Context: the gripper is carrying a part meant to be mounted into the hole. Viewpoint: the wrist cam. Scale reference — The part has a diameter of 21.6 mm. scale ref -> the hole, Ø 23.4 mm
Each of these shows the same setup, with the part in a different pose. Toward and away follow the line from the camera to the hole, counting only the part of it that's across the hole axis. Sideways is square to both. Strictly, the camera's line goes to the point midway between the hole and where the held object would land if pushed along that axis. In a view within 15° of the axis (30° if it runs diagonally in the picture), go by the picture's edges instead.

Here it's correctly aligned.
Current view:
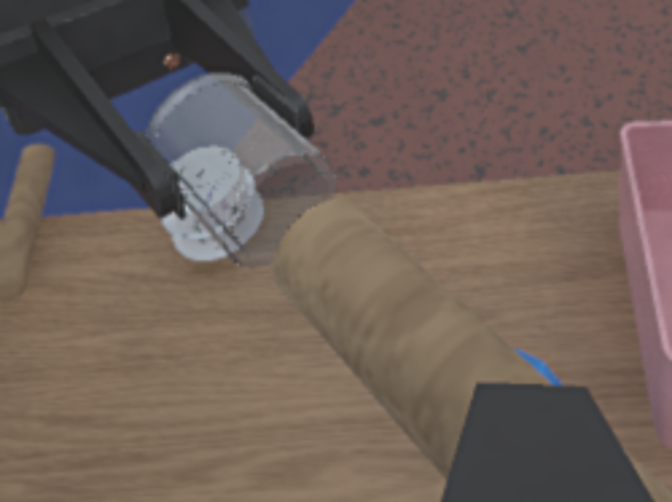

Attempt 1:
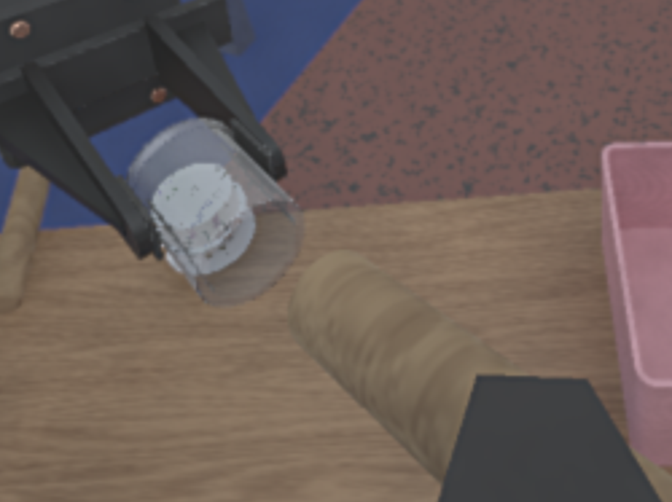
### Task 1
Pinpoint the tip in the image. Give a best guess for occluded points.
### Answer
[326, 295]
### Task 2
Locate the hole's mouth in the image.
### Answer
[254, 253]
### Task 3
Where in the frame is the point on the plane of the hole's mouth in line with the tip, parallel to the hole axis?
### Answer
[275, 239]

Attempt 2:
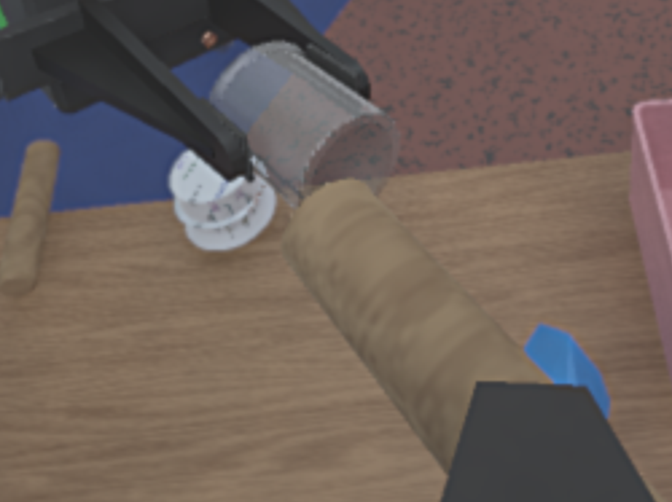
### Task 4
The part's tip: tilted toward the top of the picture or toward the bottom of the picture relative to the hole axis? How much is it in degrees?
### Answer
up, 6 degrees
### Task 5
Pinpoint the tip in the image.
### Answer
[322, 216]
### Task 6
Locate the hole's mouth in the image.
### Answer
[352, 170]
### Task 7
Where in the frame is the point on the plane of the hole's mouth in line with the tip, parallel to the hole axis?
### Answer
[306, 202]

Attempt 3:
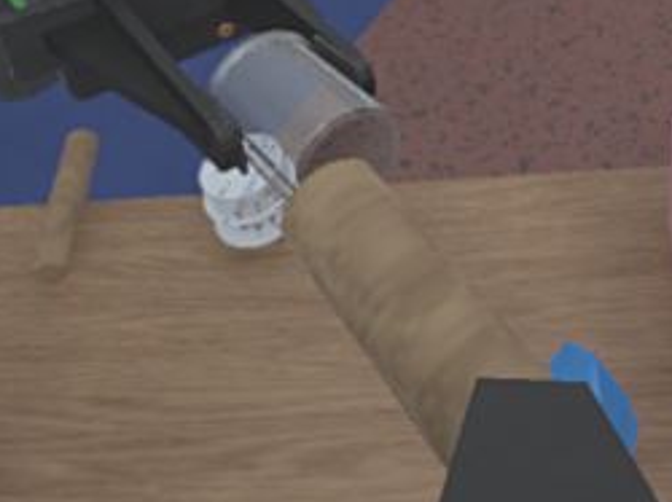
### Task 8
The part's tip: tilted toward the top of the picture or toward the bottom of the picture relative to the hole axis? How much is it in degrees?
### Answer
up, 6 degrees
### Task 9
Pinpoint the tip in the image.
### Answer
[322, 194]
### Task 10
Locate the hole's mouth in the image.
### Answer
[348, 166]
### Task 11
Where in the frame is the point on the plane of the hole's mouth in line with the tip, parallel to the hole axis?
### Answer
[313, 185]

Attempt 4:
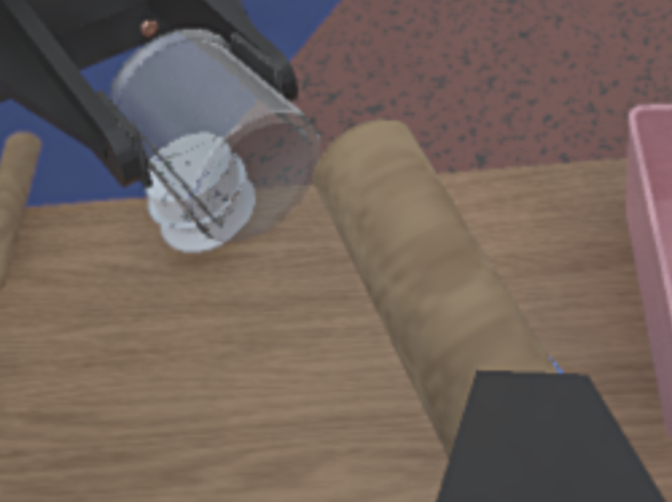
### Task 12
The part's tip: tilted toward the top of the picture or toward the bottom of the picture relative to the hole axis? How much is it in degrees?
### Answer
up, 18 degrees
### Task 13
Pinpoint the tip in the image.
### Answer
[358, 149]
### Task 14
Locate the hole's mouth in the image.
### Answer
[261, 177]
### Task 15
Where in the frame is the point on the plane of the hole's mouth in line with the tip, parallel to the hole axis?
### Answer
[338, 132]
